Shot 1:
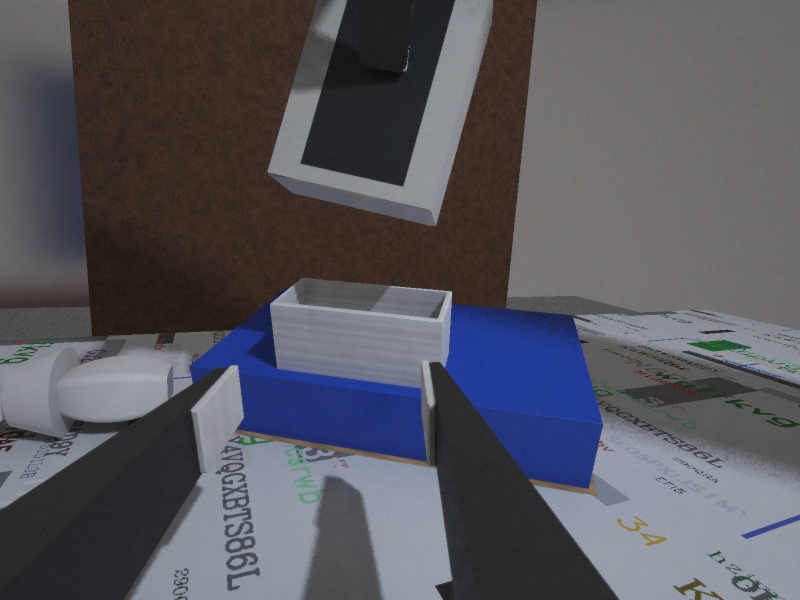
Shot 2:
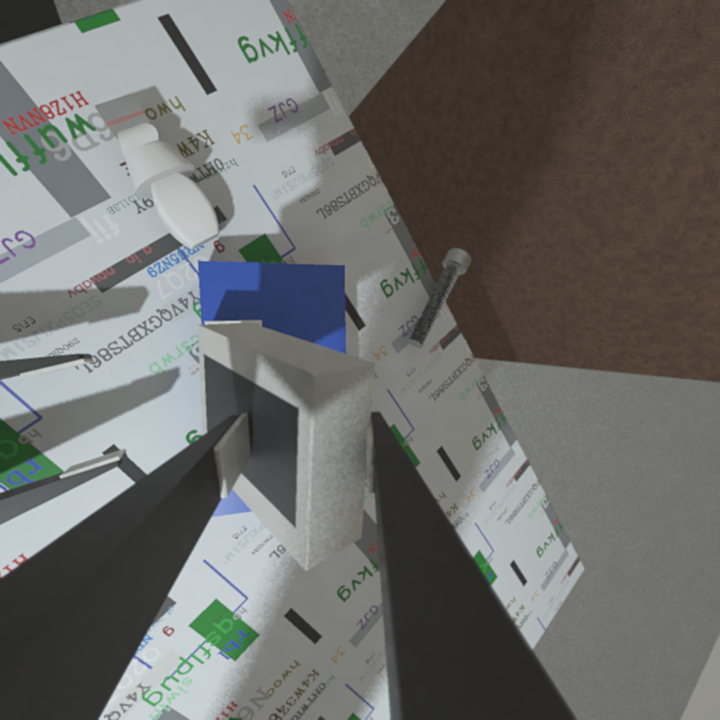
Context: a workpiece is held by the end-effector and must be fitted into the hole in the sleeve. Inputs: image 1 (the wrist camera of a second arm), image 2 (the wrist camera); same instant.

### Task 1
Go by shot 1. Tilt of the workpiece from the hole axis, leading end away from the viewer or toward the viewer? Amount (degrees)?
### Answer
24 degrees toward
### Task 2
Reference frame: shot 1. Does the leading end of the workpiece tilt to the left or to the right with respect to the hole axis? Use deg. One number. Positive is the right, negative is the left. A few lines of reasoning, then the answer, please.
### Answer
Leading end at (354, 201)
30 mm back along its center line: (380, 106)
If it were straight, that would be at (350, 91)
The difference has a component of 30.8 px to the right
At about 3.47 px/mm, that's 30.8 / 3.47 = 8.9 mm
Its back end leans asin(8.9 / 30) = 17° that way, so its leading end points to the left
Answer: -17
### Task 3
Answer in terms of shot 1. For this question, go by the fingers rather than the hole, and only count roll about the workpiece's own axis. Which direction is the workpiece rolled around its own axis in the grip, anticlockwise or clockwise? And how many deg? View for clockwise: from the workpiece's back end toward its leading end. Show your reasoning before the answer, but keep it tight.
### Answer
Across its leading end, its midline runs from (281, 184) to (431, 219)
Square in the fingers, that would run from (277, 181) to (431, 221)
So it's rolled about 7° clockwise
Answer: 7 degrees clockwise
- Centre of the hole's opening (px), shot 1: (364, 297)
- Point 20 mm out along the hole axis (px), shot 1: (362, 238)
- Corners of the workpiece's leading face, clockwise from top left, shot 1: (269, 174), (428, 211), (433, 226), (292, 192)
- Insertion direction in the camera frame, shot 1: [-0.01, 0.92, 0.40]
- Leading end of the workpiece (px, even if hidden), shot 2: (225, 389)
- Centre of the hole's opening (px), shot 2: (236, 381)
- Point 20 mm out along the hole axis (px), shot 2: (232, 388)
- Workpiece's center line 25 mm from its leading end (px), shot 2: (257, 410)
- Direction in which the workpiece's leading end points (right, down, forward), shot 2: [-0.67, -0.22, 0.71]
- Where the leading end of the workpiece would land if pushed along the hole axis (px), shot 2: (232, 377)
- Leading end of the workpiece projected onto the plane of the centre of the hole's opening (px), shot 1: (357, 298)
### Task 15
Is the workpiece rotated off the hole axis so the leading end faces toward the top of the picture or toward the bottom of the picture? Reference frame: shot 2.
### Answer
Up
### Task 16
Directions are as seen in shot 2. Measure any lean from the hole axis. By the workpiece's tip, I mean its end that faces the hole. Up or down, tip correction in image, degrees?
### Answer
Down 9°
